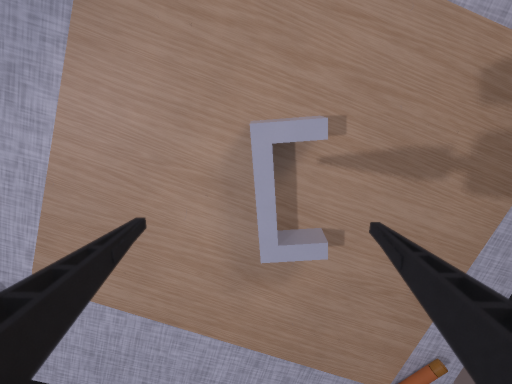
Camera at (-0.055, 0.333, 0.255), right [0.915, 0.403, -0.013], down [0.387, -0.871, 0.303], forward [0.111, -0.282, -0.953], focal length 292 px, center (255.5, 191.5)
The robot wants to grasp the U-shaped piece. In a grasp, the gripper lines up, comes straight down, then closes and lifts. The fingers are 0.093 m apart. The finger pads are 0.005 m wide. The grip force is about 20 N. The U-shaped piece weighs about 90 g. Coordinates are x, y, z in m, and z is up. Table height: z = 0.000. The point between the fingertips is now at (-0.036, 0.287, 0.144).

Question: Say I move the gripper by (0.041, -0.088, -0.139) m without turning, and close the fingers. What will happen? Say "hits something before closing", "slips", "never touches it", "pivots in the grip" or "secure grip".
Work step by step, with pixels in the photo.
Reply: Open fingertips: (212, 256) and (308, 258)
Their height above the table: 0.004 m
Way in: clear.
Between the pads: nothing. They close 0.007 m to the side of it.
Answer: never touches it
